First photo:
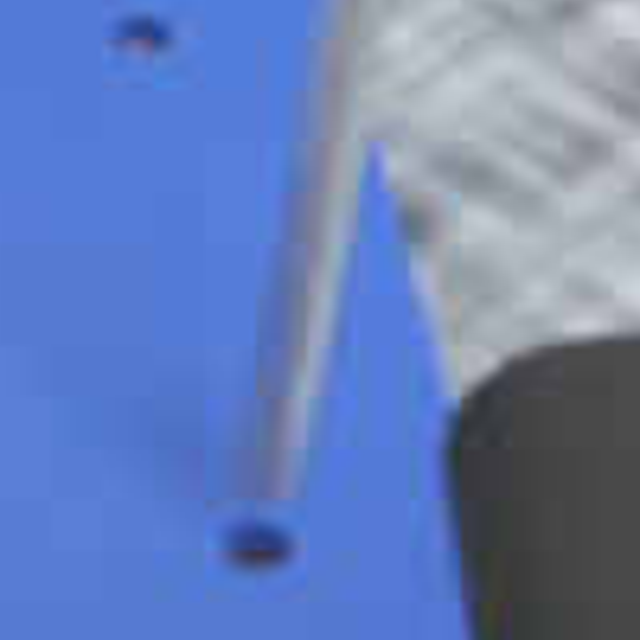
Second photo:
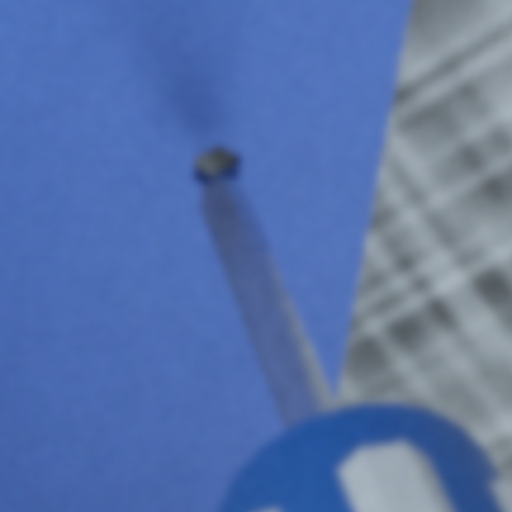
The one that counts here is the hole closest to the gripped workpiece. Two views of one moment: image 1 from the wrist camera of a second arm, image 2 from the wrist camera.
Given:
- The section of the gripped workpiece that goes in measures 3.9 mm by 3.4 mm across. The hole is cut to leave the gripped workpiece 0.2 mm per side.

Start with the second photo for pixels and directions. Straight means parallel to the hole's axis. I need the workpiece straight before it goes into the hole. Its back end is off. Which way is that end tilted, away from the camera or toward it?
Toward the camera.
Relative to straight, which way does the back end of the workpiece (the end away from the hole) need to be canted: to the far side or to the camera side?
Far side
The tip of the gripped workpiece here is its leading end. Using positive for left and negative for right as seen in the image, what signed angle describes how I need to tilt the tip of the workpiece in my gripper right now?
-6°
